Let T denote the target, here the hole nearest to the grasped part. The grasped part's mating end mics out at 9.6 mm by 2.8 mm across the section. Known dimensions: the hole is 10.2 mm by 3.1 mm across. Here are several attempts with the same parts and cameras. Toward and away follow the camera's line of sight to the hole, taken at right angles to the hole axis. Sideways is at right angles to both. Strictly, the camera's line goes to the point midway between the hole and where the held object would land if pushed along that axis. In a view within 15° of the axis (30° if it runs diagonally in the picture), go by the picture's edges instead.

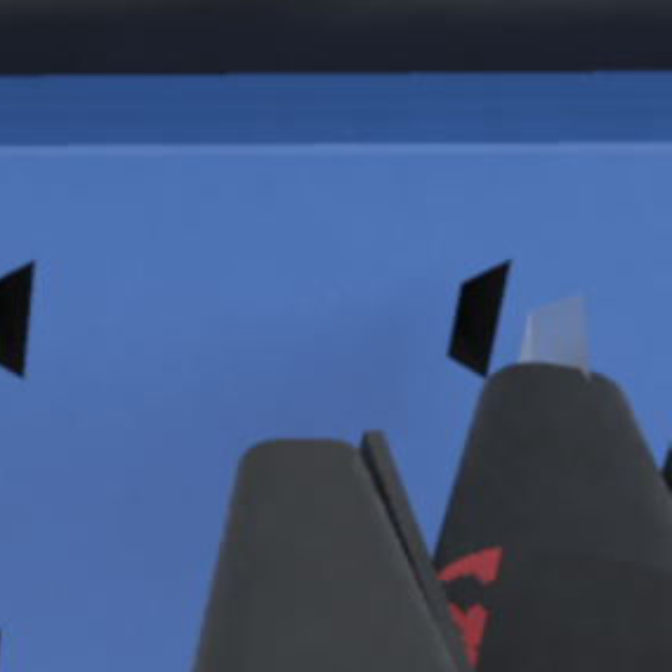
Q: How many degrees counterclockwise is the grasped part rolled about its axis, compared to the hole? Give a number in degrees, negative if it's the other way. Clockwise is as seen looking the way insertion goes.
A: 0

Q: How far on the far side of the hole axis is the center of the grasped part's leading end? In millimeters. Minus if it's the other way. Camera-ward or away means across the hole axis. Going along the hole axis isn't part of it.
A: -4
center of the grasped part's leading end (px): (544, 349)
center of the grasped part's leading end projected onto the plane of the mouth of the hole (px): (488, 256)

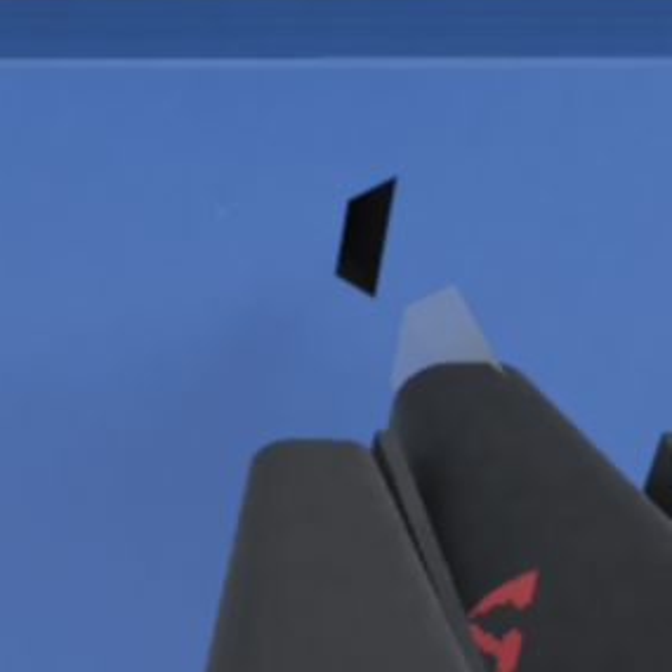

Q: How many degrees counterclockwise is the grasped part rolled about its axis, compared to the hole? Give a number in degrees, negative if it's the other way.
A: 0

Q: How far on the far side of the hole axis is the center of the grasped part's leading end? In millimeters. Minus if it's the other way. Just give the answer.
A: 0

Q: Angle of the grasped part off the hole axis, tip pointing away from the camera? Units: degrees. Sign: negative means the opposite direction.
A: 0
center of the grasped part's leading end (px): (418, 343)
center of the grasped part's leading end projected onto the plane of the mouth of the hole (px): (363, 237)

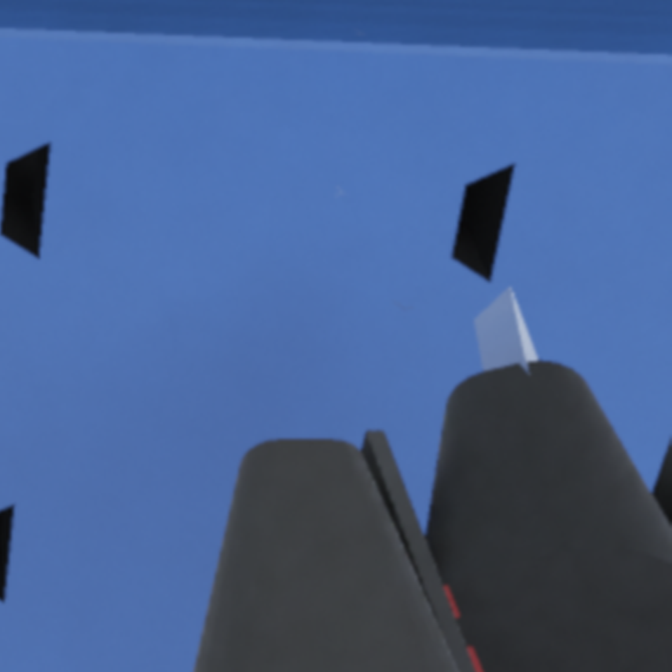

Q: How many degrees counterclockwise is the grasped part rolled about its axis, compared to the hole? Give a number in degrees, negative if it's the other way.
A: 26

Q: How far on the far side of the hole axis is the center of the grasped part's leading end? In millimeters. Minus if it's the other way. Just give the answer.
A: -3

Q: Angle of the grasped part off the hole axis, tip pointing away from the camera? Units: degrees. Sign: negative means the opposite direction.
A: 3
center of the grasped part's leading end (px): (509, 348)
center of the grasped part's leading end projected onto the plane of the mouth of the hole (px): (446, 191)

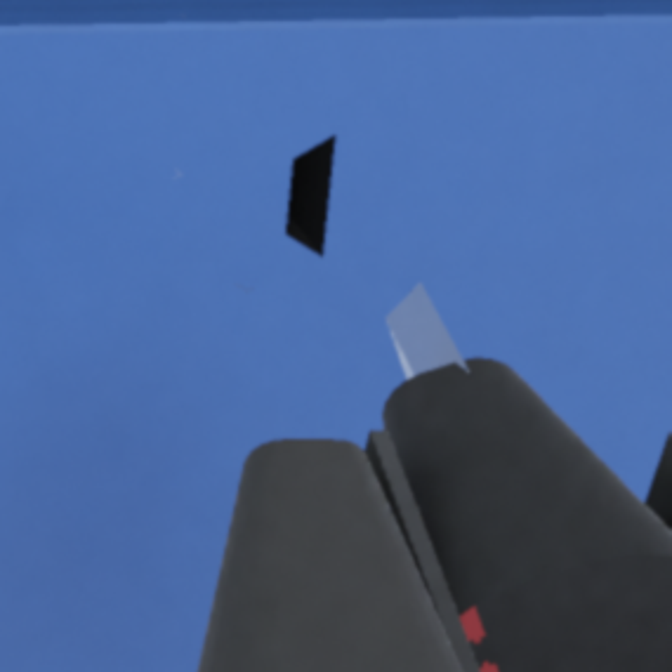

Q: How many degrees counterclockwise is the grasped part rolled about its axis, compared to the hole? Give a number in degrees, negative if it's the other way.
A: 24

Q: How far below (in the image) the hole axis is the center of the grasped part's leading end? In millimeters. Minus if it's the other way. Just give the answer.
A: -1

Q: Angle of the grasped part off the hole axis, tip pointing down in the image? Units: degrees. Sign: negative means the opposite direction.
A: -9
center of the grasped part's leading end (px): (417, 343)
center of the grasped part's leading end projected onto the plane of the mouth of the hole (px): (289, 184)

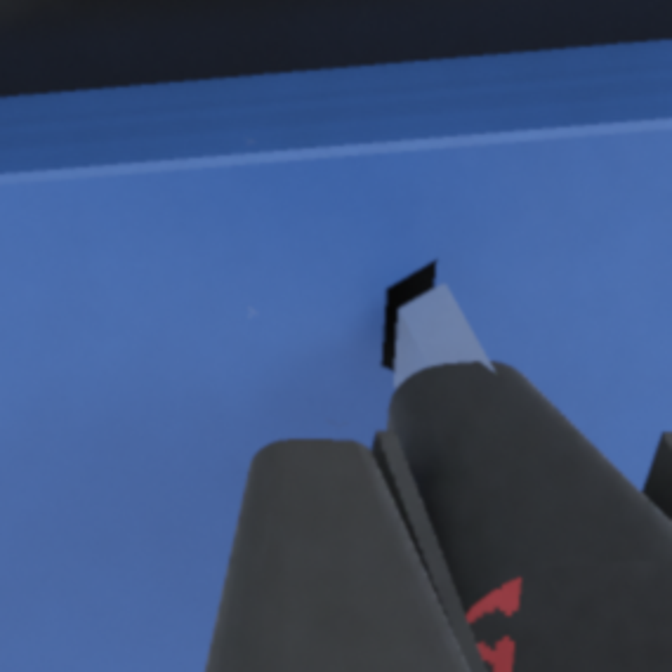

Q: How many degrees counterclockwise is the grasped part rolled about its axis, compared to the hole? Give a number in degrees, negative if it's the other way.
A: 0

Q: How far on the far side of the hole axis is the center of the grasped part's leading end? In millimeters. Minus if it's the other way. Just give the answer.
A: 0

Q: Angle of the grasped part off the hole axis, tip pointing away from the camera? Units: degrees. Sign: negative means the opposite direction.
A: 0
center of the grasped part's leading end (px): (417, 344)
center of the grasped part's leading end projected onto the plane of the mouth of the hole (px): (407, 325)

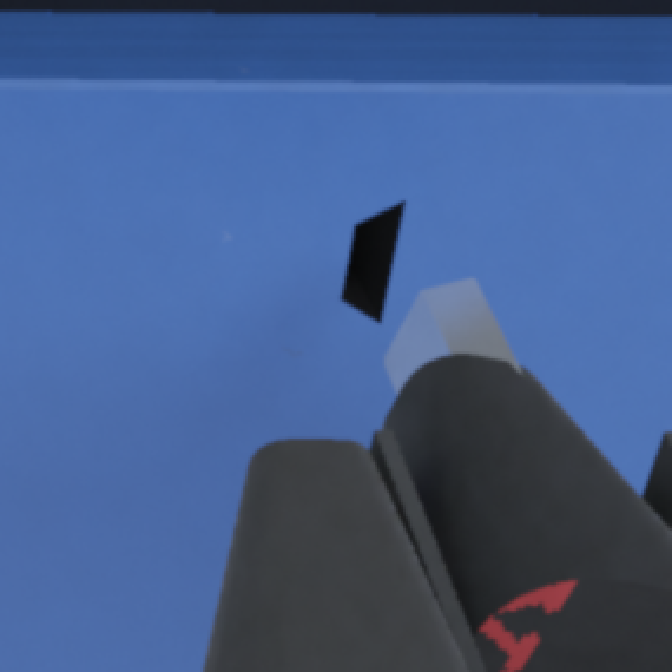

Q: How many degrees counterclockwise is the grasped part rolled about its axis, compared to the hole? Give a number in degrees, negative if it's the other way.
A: -13

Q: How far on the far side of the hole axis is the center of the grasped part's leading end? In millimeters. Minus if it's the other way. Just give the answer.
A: -2

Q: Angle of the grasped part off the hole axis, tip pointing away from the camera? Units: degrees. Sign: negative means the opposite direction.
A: -3
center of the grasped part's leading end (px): (421, 328)
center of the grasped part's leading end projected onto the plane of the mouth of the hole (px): (375, 240)

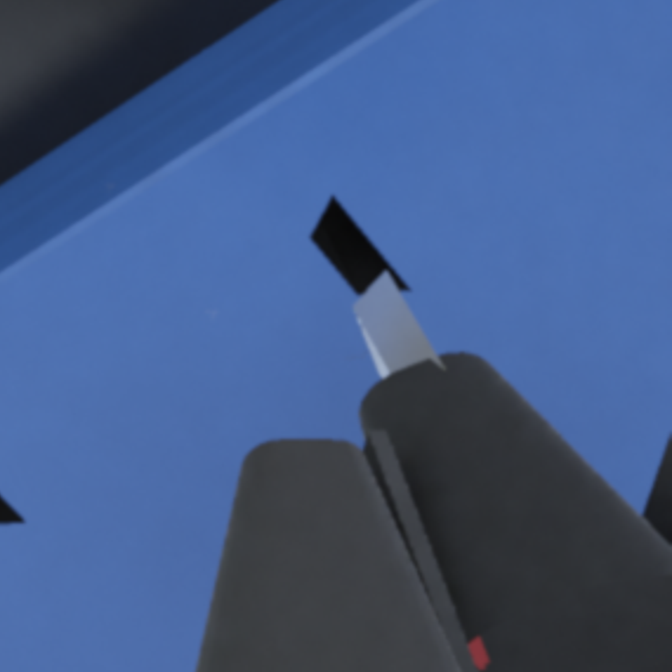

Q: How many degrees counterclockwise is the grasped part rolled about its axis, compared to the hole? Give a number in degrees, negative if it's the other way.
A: -14

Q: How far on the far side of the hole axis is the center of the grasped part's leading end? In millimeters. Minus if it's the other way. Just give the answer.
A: -2

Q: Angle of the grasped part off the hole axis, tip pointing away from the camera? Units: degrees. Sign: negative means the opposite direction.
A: -6
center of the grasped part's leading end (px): (384, 328)
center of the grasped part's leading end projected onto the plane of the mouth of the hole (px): (338, 235)

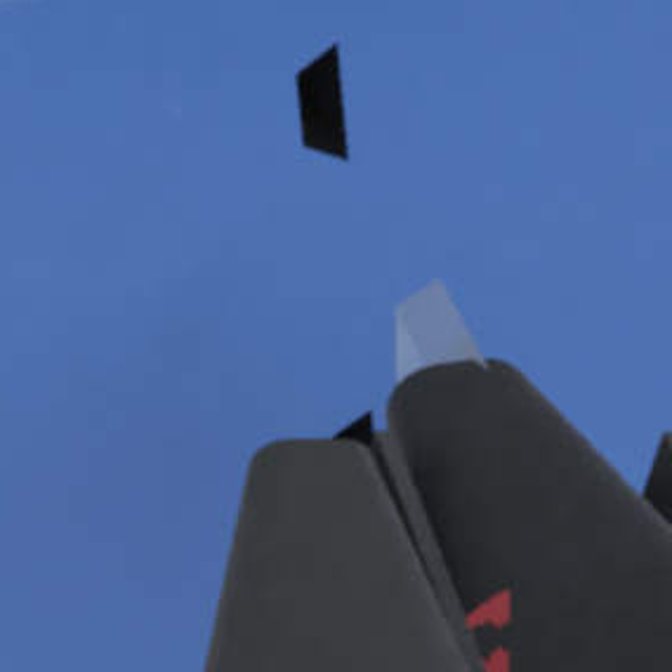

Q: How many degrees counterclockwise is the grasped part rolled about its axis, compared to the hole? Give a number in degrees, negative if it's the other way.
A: -3

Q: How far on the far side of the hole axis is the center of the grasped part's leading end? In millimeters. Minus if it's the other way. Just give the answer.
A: 5

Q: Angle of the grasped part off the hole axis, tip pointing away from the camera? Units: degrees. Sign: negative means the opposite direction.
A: 0
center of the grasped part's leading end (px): (416, 339)
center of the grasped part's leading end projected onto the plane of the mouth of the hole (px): (327, 161)
